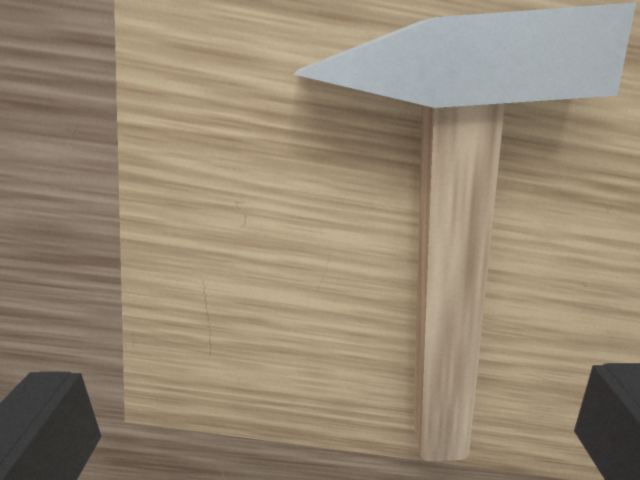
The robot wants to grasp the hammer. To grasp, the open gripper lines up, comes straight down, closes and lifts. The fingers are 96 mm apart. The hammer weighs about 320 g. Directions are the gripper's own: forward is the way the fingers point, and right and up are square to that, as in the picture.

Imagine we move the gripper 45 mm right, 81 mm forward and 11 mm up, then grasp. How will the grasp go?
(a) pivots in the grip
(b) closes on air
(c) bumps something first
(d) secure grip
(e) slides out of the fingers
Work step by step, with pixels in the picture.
Open fingertips: (320, 205) and (595, 199)
Their height above the table: 5 mm
Way in: clear.
The fingers overlap it by 12 mm from their tips.
Width at the pads: 20 mm
Once gripped, the pads press on it head-on.
Weight: about 320 g
Center of mass: (473, 89), 38 mm horizontally from the middle of where it's gripped
The pads can hold that.
Answer: d

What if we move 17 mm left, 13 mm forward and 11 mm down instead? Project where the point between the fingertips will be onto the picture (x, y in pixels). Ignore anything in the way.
(262, 397)

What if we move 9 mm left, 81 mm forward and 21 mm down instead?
(306, 286)
